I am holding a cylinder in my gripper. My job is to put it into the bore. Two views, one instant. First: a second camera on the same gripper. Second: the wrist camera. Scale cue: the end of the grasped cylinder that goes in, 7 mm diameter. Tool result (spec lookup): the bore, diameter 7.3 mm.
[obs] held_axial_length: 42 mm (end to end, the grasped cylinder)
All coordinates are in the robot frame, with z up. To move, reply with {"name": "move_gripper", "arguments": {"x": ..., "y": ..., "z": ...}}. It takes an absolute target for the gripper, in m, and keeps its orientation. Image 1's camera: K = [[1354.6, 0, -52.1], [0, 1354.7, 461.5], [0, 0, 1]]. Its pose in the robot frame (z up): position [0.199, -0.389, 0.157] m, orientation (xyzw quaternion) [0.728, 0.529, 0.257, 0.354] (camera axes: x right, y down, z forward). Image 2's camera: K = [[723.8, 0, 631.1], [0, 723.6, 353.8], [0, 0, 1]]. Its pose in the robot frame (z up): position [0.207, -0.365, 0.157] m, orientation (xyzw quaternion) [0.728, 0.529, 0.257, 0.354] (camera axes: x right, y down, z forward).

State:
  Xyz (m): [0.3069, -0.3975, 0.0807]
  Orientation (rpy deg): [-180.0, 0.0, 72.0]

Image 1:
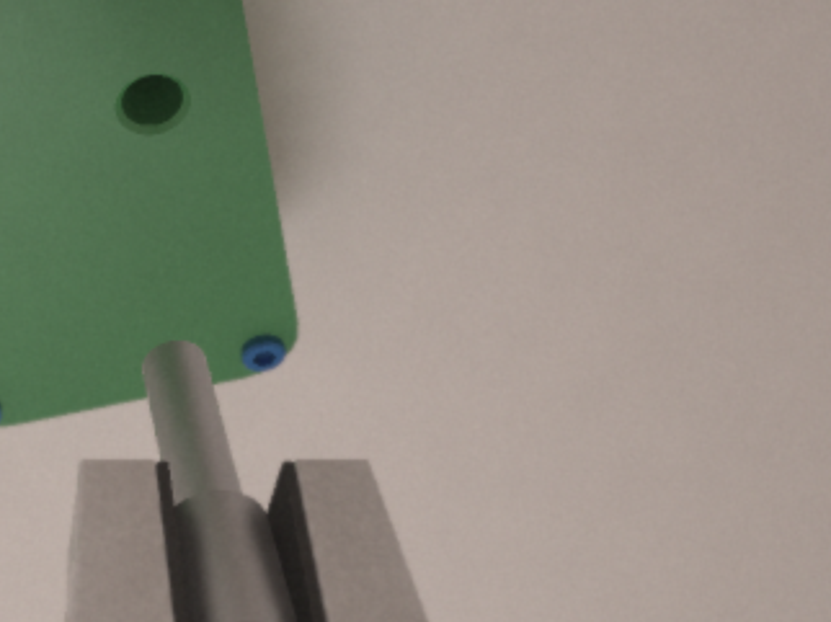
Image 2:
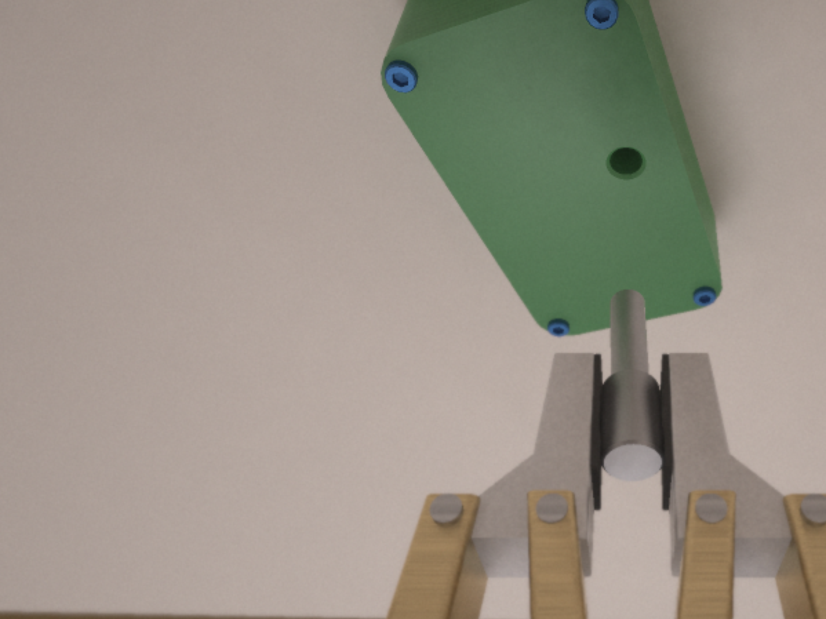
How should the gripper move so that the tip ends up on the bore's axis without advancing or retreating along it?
{"name": "move_gripper", "arguments": {"x": 0.2976, "y": -0.3949, "z": 0.0807}}
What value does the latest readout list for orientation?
[-180.0, 0.0, 72.0]
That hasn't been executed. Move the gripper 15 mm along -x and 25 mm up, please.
{"name": "move_gripper", "arguments": {"x": 0.2919, "y": -0.3975, "z": 0.1057}}
